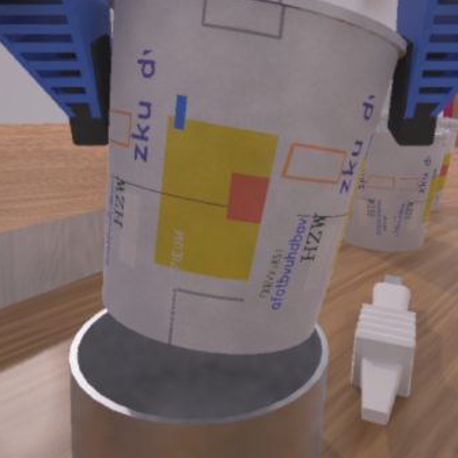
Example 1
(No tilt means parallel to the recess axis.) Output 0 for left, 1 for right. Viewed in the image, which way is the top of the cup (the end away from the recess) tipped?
1

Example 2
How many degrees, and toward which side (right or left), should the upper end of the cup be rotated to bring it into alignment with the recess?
8° to the left

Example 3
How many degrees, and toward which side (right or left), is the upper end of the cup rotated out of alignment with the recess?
8° to the right

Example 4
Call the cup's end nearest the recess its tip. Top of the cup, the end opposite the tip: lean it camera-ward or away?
Camera-ward

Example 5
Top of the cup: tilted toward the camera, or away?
Away

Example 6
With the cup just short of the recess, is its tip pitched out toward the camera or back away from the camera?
Out toward the camera

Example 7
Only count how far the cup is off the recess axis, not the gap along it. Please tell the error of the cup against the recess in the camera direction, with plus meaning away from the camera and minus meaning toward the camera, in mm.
+4.0 mm

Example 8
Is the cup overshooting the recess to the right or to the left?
right
